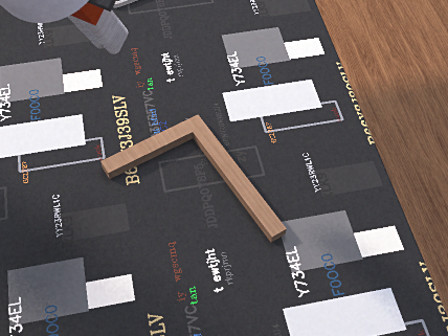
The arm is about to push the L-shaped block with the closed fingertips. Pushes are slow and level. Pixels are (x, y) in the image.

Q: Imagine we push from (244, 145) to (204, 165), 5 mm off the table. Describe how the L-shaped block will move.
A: It slides along with almost no turn.
